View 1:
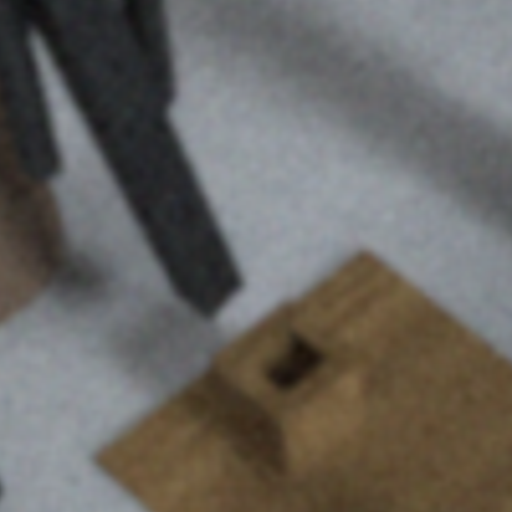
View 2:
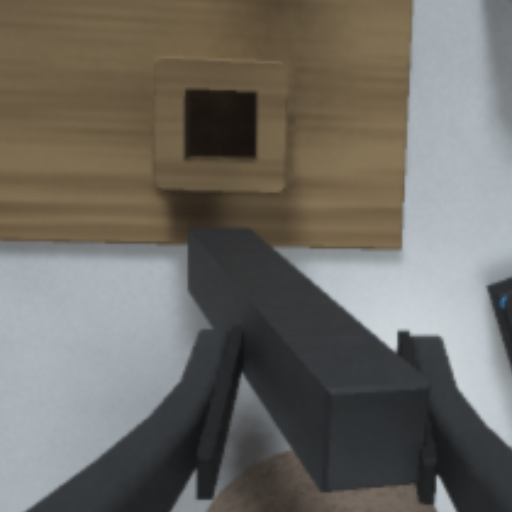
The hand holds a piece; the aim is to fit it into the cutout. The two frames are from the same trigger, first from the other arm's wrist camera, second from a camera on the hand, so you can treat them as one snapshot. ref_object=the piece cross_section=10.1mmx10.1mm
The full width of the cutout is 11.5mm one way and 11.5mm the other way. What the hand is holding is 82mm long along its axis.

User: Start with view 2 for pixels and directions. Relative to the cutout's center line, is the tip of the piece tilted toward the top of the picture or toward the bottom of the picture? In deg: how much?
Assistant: 3.4° up

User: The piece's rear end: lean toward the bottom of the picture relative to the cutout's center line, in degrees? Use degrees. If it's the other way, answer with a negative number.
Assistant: +3.4

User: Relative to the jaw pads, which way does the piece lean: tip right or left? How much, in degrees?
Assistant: 16.0° left

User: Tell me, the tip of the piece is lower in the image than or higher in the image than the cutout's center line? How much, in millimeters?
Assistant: 21.2 mm lower

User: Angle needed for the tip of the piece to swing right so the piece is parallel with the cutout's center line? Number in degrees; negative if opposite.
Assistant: +11.3

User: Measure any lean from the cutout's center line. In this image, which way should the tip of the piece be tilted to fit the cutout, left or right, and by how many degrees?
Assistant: Right, 11.3 degrees
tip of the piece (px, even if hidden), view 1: [210, 290]
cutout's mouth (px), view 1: [286, 358]
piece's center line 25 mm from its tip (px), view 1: [170, 208]
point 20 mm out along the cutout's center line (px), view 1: [279, 286]
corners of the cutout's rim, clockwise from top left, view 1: [243, 358], [287, 324], [330, 358], [285, 394]
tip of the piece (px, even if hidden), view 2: [218, 258]
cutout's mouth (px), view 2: [221, 126]
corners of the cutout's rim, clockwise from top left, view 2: [184, 88], [257, 91], [256, 164], [184, 161]
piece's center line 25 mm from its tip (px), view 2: [249, 293]
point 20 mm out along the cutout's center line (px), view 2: [218, 130]
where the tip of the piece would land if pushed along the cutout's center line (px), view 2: [218, 257]
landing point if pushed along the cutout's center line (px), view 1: [211, 294]
